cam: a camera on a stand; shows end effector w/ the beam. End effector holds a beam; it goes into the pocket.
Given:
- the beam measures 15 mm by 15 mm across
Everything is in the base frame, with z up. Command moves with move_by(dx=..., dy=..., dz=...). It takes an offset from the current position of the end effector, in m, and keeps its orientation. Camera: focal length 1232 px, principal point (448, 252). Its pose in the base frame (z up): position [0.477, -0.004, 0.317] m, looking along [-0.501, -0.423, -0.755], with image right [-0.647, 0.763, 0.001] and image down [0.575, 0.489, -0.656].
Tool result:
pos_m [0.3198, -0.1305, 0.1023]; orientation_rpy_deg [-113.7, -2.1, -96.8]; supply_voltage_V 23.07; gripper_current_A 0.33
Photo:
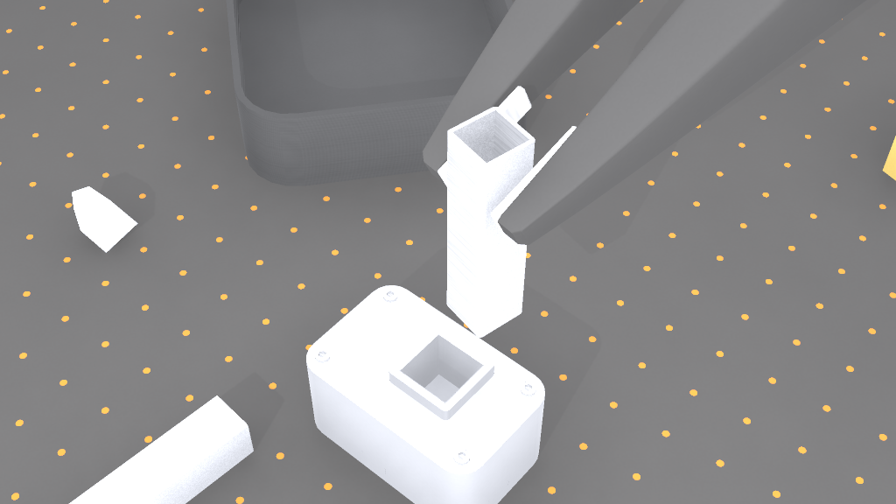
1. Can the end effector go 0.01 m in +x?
move_by(dx=0.0100, dy=0.0000, dz=0.0000)

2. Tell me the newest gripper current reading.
0.33 A

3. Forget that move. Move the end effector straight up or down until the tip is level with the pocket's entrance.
move_by(dx=0.0000, dy=0.0000, dz=-0.0210)
